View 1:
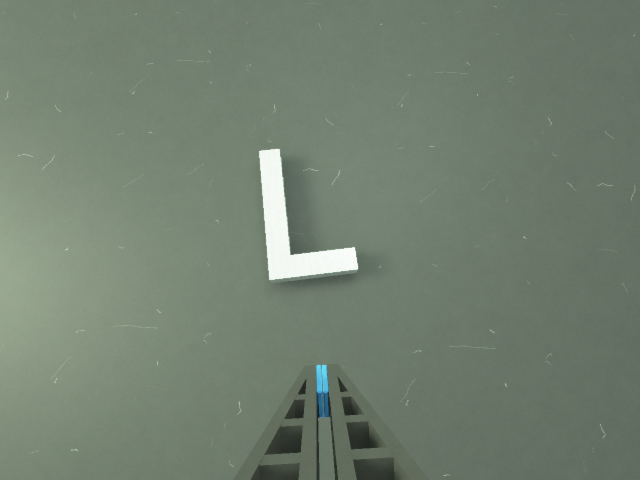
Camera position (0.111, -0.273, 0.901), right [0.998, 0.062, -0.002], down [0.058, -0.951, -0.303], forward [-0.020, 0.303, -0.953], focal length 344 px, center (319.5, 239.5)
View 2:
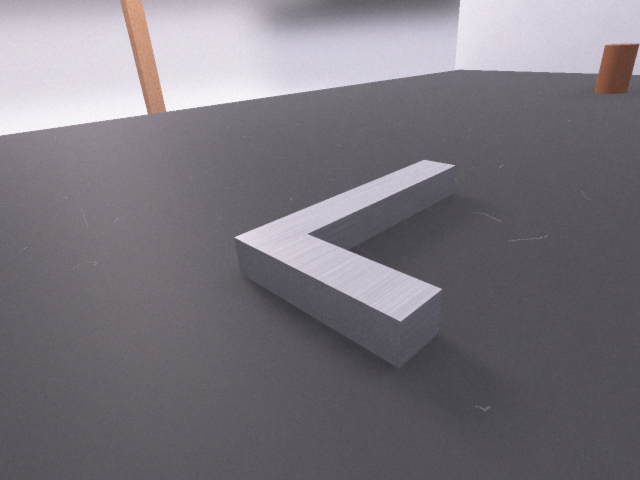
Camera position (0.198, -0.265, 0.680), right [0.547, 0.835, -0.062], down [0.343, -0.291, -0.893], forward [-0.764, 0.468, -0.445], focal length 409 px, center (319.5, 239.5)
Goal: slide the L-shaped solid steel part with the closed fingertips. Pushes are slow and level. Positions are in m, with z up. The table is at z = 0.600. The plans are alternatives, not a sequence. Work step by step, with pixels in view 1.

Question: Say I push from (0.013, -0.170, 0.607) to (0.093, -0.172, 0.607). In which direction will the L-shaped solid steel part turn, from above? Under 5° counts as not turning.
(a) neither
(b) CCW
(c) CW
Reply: Center of mass: (290, 228)
Path: (219, 223) to (307, 230)
The line of the push goes through the center of mass.
That leaves almost no lever to turn it.
Answer: a

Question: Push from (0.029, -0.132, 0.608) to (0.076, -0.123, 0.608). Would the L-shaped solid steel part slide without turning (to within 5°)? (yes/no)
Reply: Center of mass: (290, 228)
Path: (243, 186) to (293, 181)
Looking along the push, its line passes 0.047 m left of the center of mass.
Pushing on the left turns it clockwise.
Answer: no
